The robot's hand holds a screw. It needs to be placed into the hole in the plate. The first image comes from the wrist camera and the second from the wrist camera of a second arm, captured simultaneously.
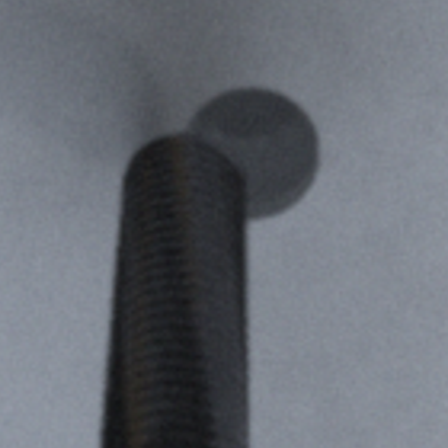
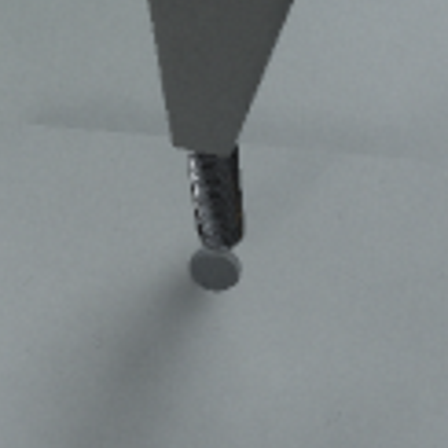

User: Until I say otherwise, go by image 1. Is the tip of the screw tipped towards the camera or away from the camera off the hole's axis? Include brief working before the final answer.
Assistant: Tip at (184, 183)
30 mm back along its center line: (175, 414)
If it were straight, that would be at (182, 333)
The difference has a component of 84.8 px away from the camera
At about 13.83 px/mm, that's 84.8 / 13.83 = 6.1 mm
Its rear end leans asin(6.1 / 30) = 12° that way, so its tip points towards the camera
Final answer: towards
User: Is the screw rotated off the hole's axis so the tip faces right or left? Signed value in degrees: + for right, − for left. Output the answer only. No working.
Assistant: +1
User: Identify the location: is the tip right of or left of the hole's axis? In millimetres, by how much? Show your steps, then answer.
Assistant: Tip at (184, 183), hole at (250, 154)
Gap along the axis ≈ 5.9 mm
Pushed straight in, it lands at (184, 159)
Its miss has a component of 66.1 px left
Scale that way ≈ 12.49 px/mm
Offset = 66.1 / 12.49 = 5.3 mm
Final answer: 5.3 mm left
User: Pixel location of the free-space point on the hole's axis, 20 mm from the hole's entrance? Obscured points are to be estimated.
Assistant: (256, 242)
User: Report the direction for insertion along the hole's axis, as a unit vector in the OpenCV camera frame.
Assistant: [0.03, -0.38, 0.92]
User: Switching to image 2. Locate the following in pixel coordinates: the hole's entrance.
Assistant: (215, 268)
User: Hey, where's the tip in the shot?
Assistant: (221, 232)
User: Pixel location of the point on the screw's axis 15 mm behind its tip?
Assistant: (216, 191)
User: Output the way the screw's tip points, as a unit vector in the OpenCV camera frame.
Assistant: [0.17, 0.49, 0.86]
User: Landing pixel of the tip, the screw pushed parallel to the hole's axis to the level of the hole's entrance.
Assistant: (217, 247)
